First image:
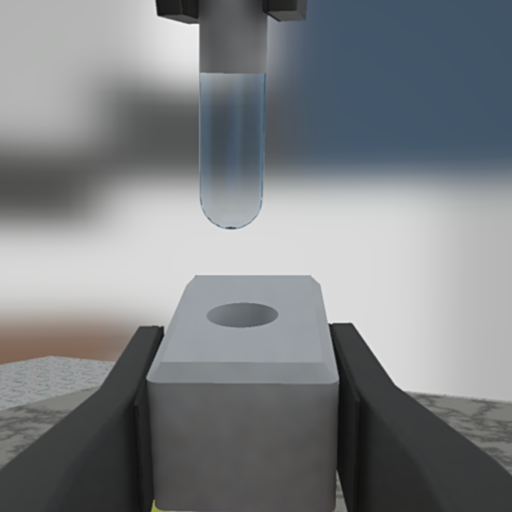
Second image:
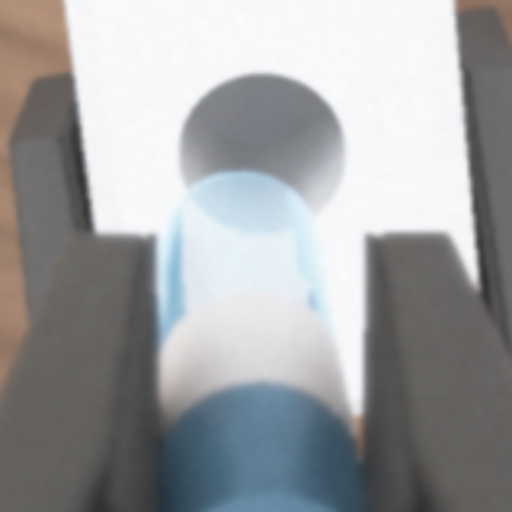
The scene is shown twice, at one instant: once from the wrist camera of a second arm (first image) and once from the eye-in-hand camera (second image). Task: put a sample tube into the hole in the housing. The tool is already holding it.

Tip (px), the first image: (231, 228)
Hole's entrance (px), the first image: (242, 314)
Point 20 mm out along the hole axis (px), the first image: (240, 200)
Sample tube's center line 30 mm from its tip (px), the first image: (232, 39)
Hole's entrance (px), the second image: (262, 154)
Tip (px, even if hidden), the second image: (238, 225)
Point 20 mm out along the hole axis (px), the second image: (262, 247)
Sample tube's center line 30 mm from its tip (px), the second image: (254, 414)
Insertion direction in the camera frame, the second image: [0.01, -0.25, 0.97]
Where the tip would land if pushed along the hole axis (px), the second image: (240, 156)
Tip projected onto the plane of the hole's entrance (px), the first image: (233, 314)

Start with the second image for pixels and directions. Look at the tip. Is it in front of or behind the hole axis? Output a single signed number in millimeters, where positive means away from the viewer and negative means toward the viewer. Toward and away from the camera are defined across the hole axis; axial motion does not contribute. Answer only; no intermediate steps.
0.2

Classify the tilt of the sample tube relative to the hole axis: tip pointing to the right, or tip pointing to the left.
Left

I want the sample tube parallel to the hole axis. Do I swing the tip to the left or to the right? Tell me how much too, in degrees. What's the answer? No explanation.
Right, 2°

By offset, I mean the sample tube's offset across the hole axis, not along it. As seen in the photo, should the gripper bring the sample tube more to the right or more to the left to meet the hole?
It should bring it more to the right.

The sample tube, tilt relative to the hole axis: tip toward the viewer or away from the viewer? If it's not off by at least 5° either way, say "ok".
ok

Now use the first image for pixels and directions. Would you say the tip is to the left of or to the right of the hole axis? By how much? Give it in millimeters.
Left, 1.6 mm

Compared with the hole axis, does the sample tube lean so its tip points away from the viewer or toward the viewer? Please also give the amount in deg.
Away, 1°
